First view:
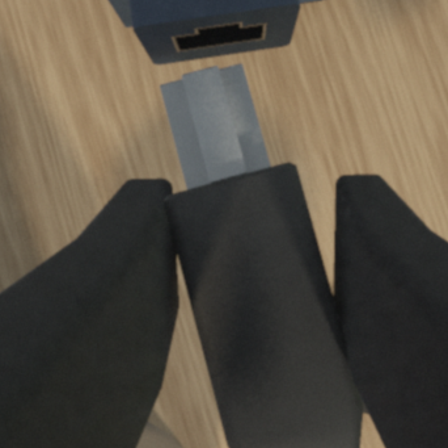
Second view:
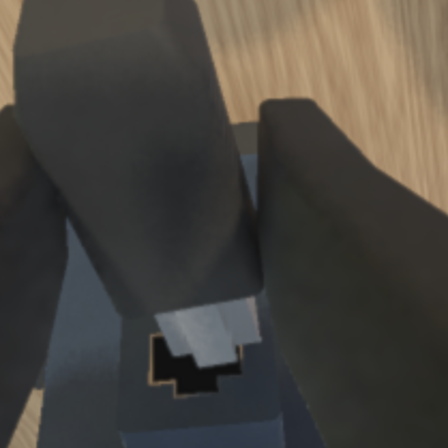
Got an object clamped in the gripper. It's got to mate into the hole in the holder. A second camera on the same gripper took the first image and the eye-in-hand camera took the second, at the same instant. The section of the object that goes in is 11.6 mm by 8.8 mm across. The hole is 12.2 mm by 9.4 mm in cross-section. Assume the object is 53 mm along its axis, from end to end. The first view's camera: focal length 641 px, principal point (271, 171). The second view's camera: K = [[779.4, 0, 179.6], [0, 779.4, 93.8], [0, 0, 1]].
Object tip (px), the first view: (202, 78)
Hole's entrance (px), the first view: (220, 37)
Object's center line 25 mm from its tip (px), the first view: (249, 251)
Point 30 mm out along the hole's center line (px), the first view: (253, 249)
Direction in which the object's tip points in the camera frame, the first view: [-0.27, -0.96, 0.08]
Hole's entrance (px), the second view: (195, 355)
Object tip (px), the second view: (215, 327)
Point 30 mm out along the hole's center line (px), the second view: (163, 207)
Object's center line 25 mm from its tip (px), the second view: (168, 207)
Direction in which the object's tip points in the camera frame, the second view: [0.24, 0.74, 0.63]
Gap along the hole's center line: 5.3 mm
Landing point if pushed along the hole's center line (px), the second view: (219, 350)
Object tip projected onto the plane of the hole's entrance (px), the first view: (197, 41)
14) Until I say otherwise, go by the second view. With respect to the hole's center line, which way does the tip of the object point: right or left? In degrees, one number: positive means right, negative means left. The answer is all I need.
+6
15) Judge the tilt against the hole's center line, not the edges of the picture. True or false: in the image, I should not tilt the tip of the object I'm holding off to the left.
False
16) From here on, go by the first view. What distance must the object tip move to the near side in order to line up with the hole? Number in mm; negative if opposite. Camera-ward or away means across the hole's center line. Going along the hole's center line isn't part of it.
+0.4
